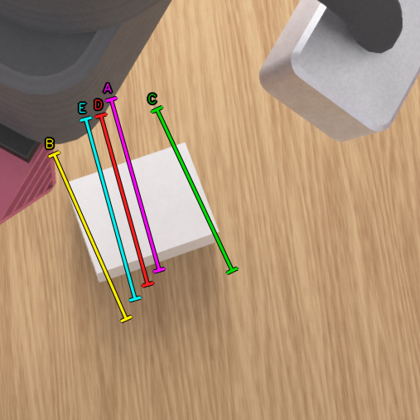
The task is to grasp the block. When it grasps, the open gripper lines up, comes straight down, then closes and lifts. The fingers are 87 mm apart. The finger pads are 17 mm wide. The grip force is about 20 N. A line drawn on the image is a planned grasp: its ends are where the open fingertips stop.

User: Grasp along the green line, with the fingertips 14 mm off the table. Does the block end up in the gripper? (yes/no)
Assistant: yes
